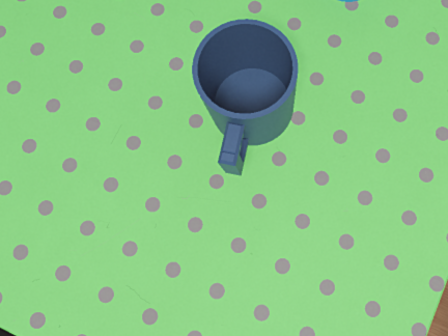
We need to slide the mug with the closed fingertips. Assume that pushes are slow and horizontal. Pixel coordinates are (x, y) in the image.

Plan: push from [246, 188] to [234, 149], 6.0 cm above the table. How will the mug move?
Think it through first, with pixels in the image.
In the image, it goes mostly up.
The center of mass is at [247, 99]. Projected to the push's height, it's at [245, 86].
The push's line passes left of the center of mass.
Pushing up, left of the center of mass, turns it clockwise.
Answer: It slides, and turns clockwise by about 10° (seen from above).
